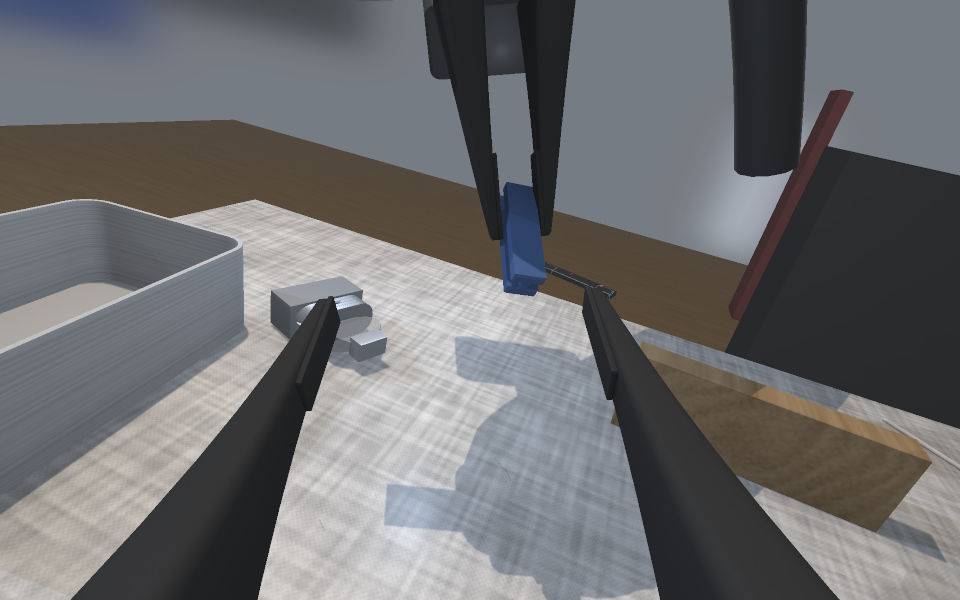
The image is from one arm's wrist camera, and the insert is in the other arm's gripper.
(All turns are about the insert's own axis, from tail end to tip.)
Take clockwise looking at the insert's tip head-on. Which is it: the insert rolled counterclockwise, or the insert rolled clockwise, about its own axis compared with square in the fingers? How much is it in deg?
Clockwise, 15.1 degrees
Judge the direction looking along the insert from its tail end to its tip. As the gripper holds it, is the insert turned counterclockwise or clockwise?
Counterclockwise
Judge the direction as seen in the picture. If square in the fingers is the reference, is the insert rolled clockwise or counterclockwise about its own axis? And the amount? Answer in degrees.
Clockwise, 15.1 degrees
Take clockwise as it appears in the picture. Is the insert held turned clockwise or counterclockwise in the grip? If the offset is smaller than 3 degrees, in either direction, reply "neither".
Clockwise
